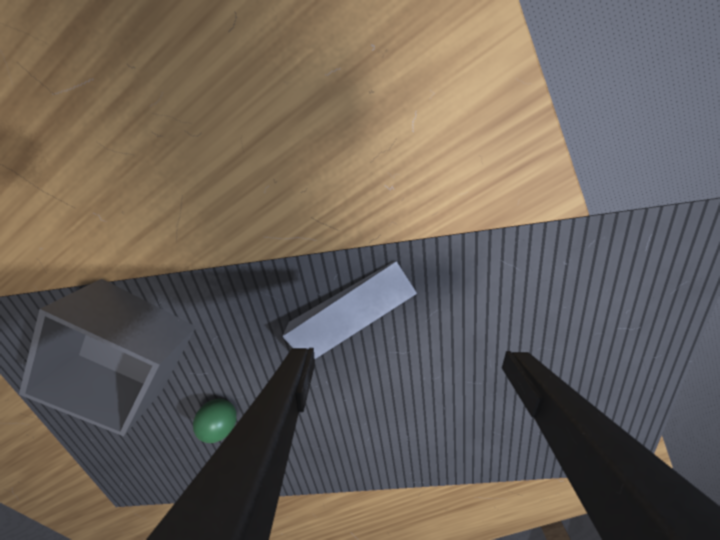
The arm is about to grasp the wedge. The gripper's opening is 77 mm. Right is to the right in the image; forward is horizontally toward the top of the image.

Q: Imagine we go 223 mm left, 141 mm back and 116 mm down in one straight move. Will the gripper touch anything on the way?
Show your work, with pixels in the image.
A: Path of the gripper's tip: (408, 357) to (161, 385)
Height above the table: 110 mm to -6 mm
After 163 mm, a finger hits the tray at (154, 375).
Answer: Yes
